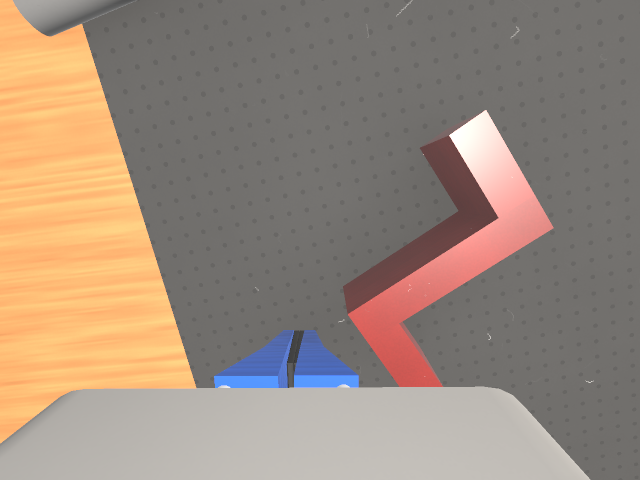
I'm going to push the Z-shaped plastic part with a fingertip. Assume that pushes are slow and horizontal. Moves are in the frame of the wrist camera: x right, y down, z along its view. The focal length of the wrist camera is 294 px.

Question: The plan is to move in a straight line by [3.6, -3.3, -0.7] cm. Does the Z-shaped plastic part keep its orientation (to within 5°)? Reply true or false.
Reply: false

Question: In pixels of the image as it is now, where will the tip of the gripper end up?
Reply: [382, 273]
